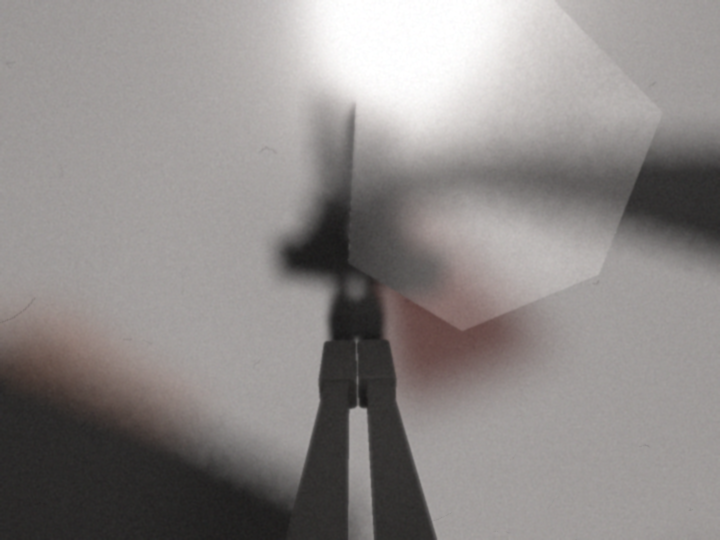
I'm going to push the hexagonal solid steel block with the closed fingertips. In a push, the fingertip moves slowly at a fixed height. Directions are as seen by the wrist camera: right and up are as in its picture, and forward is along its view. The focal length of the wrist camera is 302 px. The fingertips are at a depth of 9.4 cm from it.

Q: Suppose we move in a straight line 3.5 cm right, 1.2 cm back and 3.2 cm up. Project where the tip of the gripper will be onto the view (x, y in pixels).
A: (485, 249)

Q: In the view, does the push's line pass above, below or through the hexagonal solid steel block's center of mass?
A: Below it

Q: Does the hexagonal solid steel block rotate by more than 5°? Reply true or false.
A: true
